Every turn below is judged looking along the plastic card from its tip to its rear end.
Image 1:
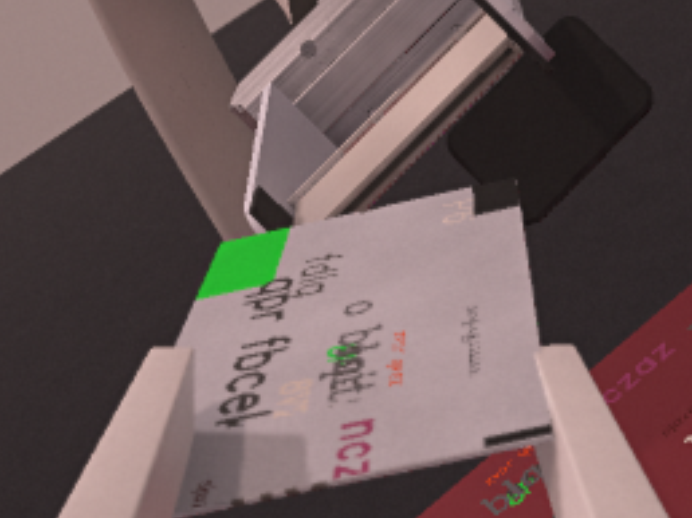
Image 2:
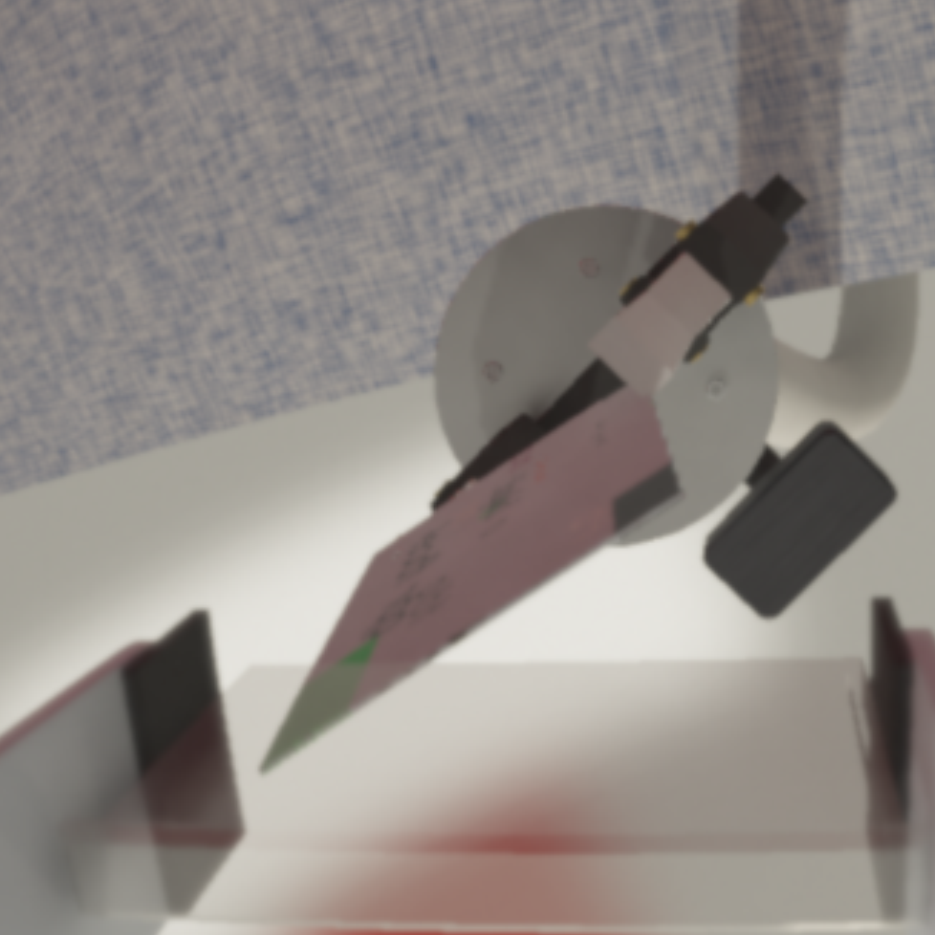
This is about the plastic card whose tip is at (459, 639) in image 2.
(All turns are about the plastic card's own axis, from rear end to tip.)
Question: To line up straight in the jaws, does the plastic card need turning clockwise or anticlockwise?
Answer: Anticlockwise

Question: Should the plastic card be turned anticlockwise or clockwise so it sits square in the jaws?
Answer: Anticlockwise
